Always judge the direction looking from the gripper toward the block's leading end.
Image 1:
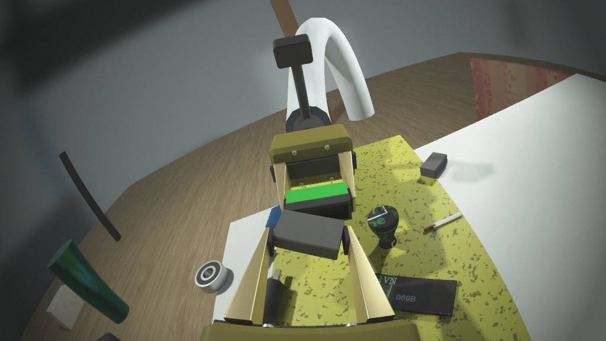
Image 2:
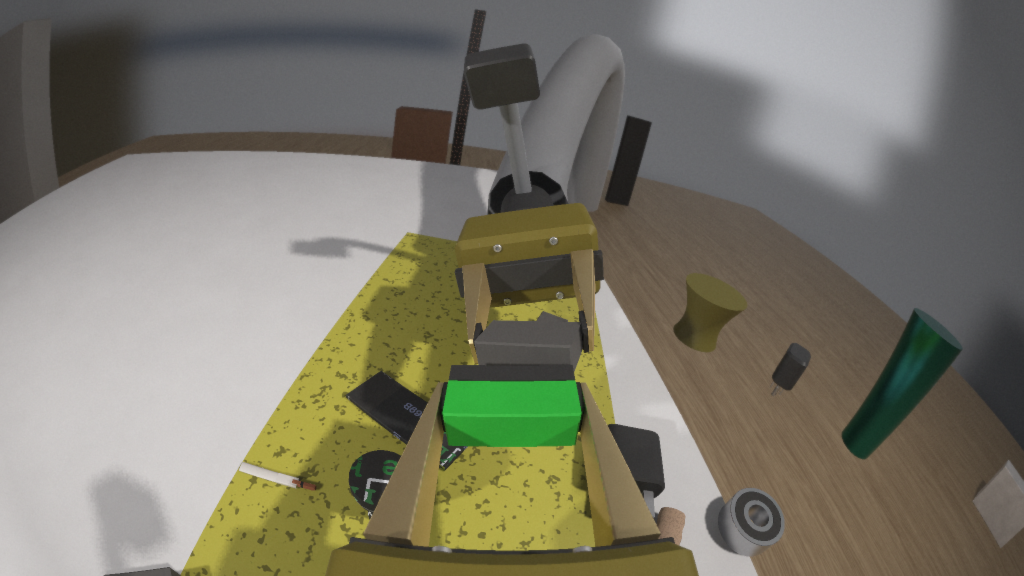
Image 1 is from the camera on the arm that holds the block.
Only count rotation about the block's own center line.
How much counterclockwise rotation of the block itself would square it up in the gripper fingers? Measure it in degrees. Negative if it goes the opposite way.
-2
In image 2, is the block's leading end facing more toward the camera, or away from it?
Toward
